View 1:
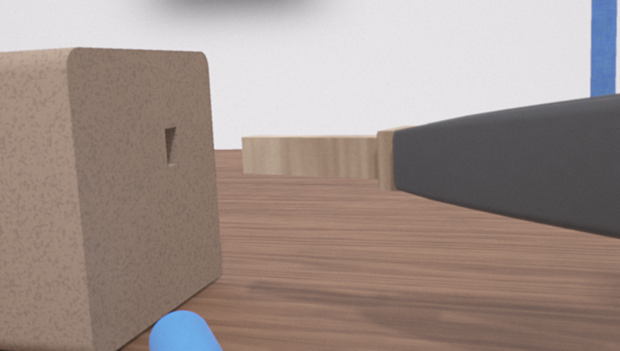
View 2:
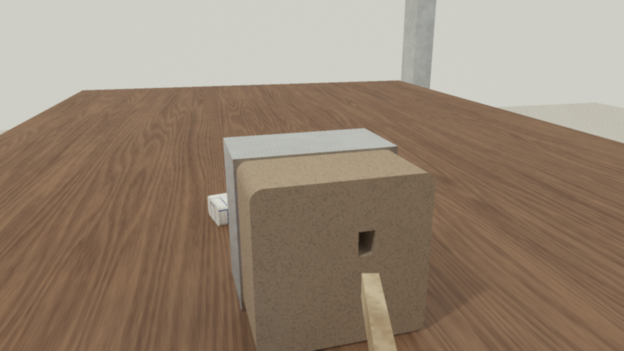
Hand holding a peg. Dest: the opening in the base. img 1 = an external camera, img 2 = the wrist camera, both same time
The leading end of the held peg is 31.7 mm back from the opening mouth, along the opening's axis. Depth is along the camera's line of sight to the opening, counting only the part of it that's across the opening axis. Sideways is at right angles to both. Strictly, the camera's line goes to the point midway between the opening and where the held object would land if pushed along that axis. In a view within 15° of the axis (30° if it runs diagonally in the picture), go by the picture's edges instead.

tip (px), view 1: (249, 153)
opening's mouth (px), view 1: (172, 146)
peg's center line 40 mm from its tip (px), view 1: (366, 156)
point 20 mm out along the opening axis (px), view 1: (228, 145)
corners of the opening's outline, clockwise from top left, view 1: (164, 128), (176, 126), (179, 163), (167, 167)
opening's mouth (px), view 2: (366, 243)
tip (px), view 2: (369, 285)
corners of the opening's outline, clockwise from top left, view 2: (358, 232), (375, 230), (374, 254), (358, 256)
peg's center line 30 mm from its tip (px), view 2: (379, 334)
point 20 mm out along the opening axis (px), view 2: (384, 264)
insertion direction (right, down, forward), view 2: [-0.27, -0.30, 0.91]
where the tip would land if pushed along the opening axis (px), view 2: (342, 249)
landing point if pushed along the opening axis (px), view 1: (154, 155)
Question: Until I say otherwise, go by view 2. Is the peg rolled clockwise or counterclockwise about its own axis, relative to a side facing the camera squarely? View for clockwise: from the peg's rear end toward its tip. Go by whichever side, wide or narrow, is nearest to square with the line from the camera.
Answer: clockwise
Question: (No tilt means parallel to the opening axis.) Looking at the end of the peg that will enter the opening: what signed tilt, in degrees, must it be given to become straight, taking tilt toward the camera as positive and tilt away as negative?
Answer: 10.7°
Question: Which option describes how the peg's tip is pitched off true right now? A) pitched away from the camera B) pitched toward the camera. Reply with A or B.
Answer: A
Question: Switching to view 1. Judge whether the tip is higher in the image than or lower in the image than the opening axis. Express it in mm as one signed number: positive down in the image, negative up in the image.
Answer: +2.6
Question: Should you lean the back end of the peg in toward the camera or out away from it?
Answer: away
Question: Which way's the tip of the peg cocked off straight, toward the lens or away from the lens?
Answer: Away
